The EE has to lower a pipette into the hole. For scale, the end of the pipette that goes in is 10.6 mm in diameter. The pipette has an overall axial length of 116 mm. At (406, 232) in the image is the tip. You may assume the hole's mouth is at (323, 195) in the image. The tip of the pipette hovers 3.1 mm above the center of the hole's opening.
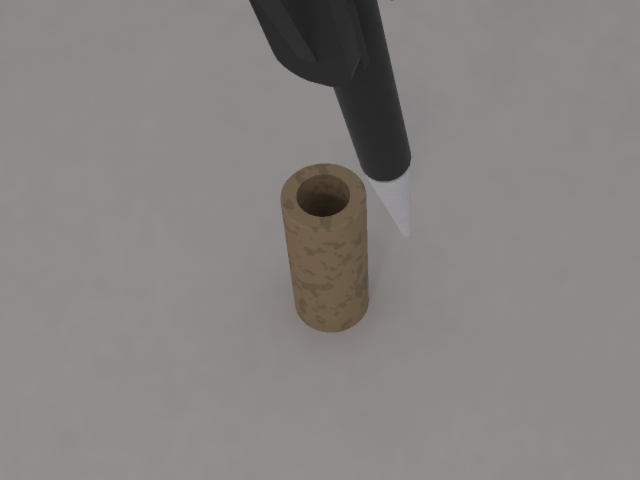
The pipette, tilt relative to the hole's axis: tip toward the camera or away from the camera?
Away
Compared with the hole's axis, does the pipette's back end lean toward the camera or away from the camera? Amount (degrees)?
16° toward
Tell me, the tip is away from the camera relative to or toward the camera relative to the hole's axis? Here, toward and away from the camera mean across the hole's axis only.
Toward
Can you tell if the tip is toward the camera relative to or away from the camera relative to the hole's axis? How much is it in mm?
15 mm toward
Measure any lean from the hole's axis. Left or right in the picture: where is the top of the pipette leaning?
Left
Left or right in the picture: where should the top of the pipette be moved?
Right
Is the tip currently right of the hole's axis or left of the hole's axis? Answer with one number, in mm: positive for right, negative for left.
21
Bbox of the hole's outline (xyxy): [296, 174, 350, 216]
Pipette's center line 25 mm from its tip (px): (396, 195)
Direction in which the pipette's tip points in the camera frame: [0.18, 0.33, 0.93]
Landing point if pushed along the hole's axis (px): (406, 239)
